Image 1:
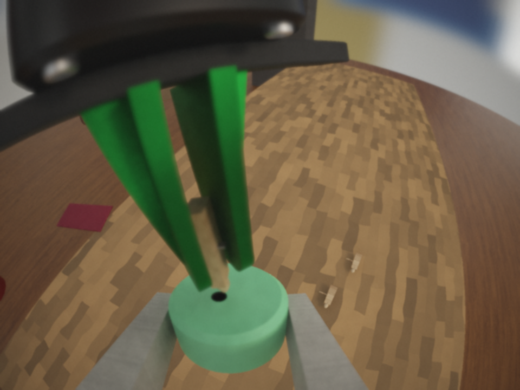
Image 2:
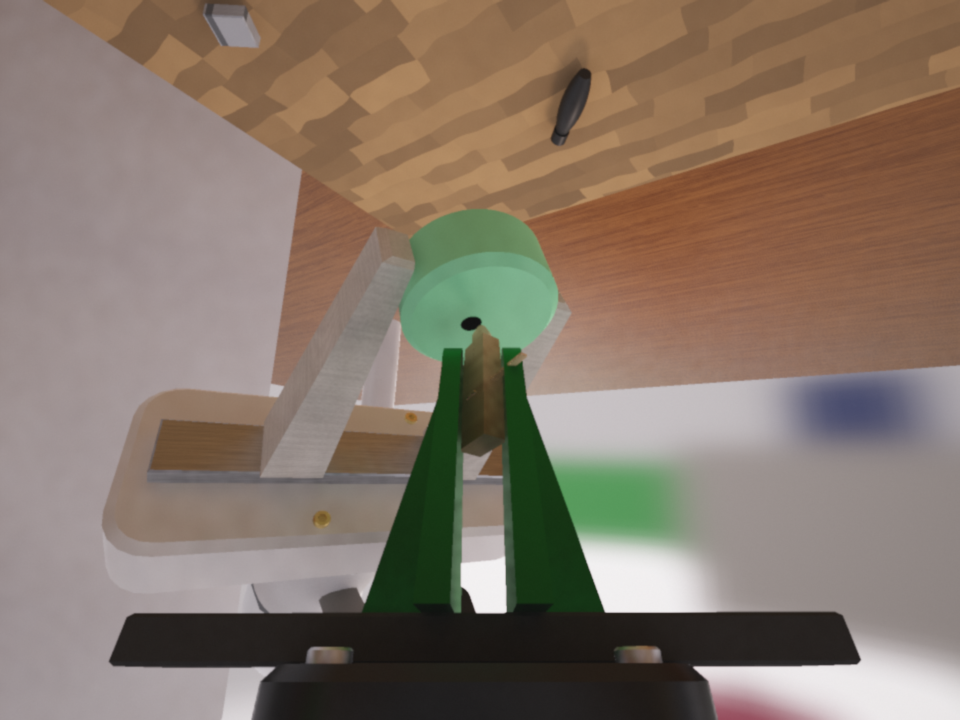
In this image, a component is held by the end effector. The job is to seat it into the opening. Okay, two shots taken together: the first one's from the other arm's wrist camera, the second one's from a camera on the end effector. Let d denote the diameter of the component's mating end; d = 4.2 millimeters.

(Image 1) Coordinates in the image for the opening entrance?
(219, 296)
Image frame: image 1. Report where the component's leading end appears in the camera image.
(224, 290)
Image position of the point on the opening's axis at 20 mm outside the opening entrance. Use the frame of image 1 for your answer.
(212, 236)
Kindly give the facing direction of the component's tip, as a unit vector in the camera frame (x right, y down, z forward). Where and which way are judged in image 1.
[0.16, 0.89, 0.42]
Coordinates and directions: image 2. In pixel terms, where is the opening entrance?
(471, 323)
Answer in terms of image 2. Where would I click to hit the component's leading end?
(481, 327)
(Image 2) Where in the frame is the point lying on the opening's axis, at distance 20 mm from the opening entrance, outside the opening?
(489, 399)
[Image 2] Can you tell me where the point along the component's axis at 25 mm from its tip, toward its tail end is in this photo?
(482, 430)
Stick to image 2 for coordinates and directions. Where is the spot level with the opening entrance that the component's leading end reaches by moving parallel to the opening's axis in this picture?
(480, 322)
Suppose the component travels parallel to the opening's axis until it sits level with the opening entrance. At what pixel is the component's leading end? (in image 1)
(225, 294)
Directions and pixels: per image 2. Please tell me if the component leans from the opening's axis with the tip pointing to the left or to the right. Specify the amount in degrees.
Right, 11.0°
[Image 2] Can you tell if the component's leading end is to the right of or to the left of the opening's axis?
Right
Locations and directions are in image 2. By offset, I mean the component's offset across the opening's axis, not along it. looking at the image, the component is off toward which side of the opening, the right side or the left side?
the right side
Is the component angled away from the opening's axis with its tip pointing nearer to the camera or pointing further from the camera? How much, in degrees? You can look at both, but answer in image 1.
Further, 4.4°
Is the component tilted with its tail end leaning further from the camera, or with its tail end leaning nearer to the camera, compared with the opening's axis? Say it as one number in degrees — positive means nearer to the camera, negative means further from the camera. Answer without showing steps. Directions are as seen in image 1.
4.4
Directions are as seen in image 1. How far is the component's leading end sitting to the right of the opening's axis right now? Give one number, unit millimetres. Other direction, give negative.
2
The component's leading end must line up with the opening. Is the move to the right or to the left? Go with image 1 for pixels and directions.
Left
